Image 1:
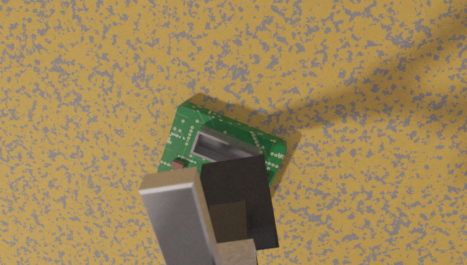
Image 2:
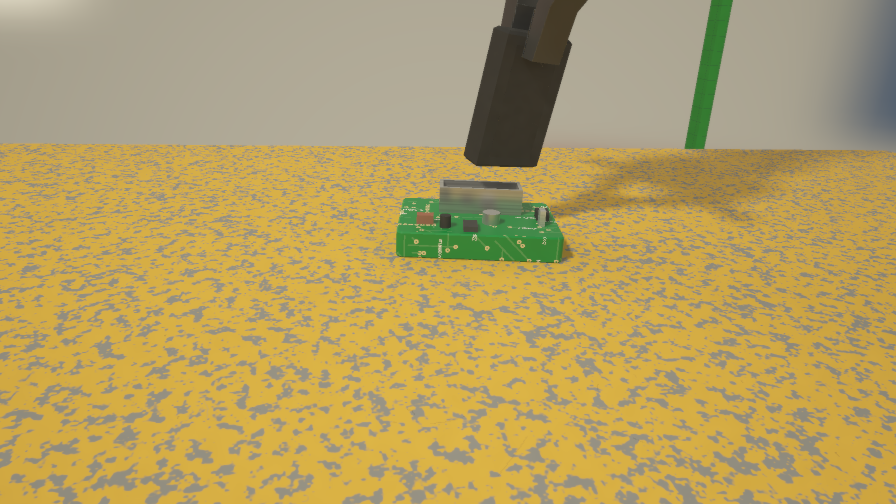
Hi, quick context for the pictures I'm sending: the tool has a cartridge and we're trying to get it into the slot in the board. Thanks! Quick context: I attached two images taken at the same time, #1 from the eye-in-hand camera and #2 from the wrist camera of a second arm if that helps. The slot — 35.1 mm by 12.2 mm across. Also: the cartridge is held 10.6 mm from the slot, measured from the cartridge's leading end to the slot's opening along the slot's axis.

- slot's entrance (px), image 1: x=223, y=153
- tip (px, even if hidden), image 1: x=234, y=166
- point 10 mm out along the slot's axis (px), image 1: x=221, y=160
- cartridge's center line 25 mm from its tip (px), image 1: x=234, y=193
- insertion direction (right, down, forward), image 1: [0.13, -0.30, 0.95]
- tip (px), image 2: x=499, y=163
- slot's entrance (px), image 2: x=480, y=184
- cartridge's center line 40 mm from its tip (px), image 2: x=522, y=77
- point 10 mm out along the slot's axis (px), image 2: x=482, y=163
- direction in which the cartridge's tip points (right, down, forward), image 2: [-0.21, 0.88, 0.43]
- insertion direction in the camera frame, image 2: [-0.04, 0.93, 0.36]
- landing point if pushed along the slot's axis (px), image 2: x=498, y=185
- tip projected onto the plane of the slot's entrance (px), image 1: x=236, y=159
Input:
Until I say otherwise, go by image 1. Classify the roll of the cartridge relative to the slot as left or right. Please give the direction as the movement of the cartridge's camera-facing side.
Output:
left
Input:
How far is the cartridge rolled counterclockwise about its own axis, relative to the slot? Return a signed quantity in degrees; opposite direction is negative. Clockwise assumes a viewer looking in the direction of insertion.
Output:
29.8
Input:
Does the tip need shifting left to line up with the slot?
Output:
yes
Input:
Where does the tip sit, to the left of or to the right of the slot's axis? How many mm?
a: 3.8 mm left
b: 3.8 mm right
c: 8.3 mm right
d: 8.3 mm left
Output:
c
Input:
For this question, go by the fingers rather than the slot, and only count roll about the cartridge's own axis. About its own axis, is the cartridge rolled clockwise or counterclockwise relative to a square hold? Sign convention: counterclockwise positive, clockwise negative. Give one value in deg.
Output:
0.0
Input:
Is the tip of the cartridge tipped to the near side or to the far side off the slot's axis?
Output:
near side
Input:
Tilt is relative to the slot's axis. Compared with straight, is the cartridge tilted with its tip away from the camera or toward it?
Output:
It's tilted with its tip toward the camera.
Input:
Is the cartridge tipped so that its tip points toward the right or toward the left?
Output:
Its tip points toward the left.
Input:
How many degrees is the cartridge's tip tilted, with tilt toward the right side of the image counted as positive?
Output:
-9.6°
